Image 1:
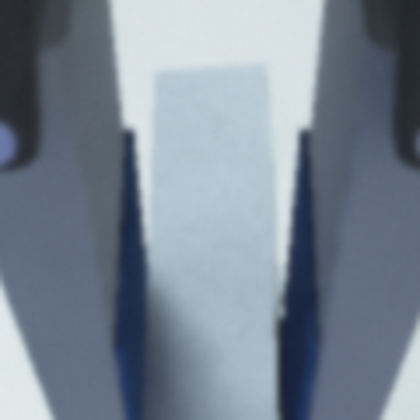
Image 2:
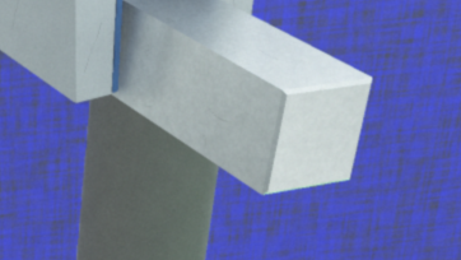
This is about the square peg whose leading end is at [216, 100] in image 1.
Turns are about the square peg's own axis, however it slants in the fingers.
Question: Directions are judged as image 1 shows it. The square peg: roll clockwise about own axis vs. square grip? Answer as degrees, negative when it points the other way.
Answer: -6

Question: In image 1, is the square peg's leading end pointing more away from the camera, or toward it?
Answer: Away

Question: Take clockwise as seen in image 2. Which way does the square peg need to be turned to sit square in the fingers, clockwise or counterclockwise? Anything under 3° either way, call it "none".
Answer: Counterclockwise
